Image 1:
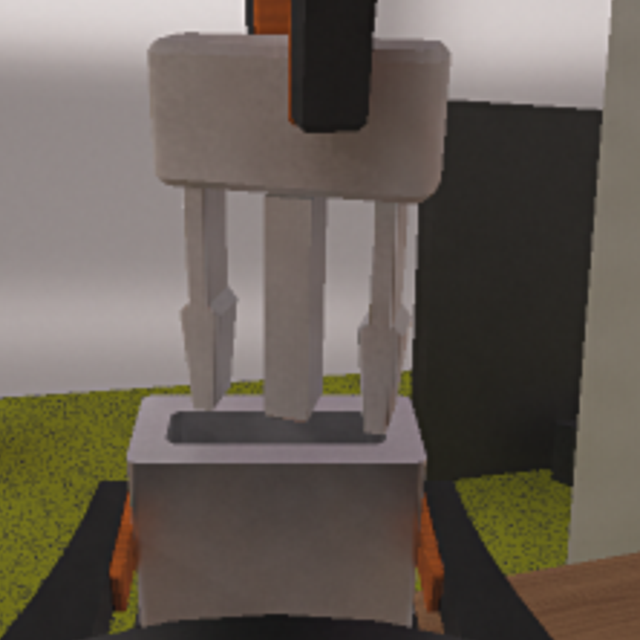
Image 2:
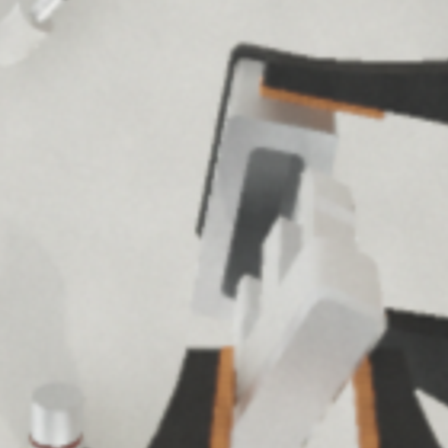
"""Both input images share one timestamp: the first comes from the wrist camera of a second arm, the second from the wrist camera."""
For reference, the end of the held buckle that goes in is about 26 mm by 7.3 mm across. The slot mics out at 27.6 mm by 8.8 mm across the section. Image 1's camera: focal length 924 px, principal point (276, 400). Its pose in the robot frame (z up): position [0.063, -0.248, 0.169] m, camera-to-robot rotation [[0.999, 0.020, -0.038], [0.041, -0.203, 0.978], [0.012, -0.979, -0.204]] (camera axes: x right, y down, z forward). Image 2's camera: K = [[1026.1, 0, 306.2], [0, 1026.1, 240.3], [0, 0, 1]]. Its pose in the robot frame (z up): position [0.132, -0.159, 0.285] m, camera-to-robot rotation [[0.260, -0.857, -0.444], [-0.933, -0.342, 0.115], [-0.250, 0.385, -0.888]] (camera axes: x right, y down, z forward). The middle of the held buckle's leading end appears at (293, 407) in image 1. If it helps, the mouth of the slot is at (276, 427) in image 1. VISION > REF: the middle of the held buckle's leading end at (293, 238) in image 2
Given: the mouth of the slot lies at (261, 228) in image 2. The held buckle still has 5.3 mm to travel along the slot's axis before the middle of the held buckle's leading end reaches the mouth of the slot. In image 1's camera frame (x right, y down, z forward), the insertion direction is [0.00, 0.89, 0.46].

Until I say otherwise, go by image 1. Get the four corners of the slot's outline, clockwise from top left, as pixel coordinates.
(171, 410), (381, 410), (388, 444), (164, 444)
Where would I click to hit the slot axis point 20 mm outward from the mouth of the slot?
(276, 277)
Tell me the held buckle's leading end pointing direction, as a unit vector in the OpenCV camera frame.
[0.00, 0.89, 0.46]
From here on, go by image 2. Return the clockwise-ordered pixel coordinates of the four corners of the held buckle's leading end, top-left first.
(309, 166), (351, 187), (278, 305), (237, 286)
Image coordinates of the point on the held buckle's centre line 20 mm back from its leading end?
(293, 305)
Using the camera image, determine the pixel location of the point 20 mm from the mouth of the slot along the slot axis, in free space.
(257, 292)
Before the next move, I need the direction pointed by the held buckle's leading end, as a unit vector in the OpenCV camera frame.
[-0.01, -0.46, 0.89]
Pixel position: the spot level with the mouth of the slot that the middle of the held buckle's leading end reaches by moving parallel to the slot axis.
(293, 222)
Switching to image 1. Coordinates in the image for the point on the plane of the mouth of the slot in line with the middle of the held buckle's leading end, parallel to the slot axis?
(293, 445)
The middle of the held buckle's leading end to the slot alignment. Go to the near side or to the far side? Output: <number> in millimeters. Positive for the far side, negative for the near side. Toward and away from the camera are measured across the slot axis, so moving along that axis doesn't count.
+4.7
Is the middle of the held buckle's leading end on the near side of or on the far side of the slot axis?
Near side
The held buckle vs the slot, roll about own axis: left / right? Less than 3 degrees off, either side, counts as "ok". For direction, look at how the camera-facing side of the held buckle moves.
Left
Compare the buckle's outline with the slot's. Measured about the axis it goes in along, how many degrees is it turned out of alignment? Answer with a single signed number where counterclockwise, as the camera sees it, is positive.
-16 degrees
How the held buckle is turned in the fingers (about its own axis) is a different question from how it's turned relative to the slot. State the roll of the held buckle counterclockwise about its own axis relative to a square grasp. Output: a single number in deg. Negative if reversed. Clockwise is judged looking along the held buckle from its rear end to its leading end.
-28
